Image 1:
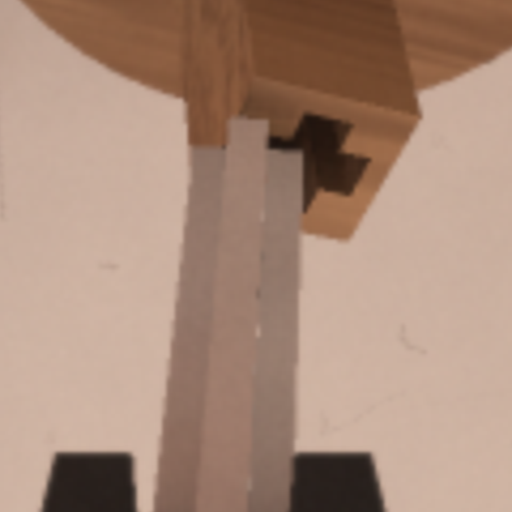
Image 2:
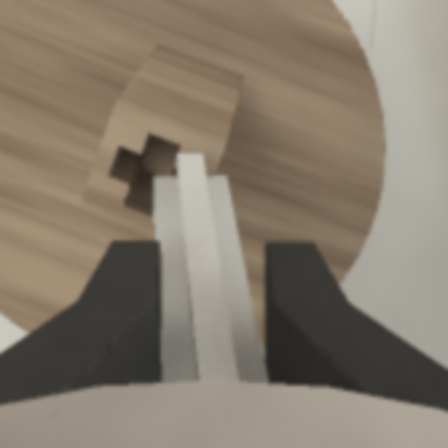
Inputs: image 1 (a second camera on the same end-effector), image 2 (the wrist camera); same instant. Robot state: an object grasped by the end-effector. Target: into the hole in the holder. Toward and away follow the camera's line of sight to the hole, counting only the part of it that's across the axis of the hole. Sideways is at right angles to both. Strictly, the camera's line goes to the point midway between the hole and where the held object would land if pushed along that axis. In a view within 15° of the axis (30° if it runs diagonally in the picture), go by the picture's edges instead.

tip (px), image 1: [247, 164]
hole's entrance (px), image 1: [305, 165]
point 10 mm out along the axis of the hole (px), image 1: [318, 243]
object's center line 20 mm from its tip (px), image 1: [237, 317]
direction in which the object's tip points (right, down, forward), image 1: [0.06, -0.79, 0.61]
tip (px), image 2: [190, 188]
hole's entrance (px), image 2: [151, 175]
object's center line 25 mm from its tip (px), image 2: [199, 264]
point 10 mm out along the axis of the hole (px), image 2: [141, 196]
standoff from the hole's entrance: 1 mm
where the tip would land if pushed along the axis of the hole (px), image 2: [190, 186]
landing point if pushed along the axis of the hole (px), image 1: [246, 157]
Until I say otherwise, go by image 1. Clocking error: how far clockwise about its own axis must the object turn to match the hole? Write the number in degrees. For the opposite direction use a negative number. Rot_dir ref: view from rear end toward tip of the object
19
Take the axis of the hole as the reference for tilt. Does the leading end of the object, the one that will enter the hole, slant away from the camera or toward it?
away
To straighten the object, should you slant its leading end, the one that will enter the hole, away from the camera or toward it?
toward
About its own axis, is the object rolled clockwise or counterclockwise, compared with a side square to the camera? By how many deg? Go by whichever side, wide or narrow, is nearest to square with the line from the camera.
2° counterclockwise
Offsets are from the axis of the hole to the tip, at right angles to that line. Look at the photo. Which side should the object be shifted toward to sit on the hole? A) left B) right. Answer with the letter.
B
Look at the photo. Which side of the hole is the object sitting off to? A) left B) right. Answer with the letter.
A
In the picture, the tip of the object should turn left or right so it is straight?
left
